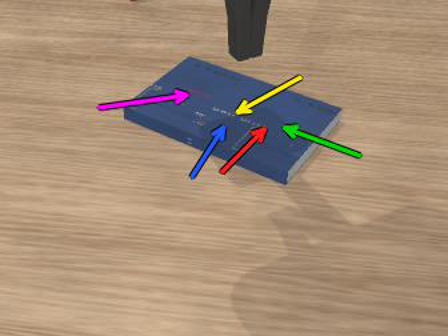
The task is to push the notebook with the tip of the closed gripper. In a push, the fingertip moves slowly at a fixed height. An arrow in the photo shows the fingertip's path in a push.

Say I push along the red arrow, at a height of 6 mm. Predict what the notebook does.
It slides, and turns counterclockwise by about 25° (seen from above).
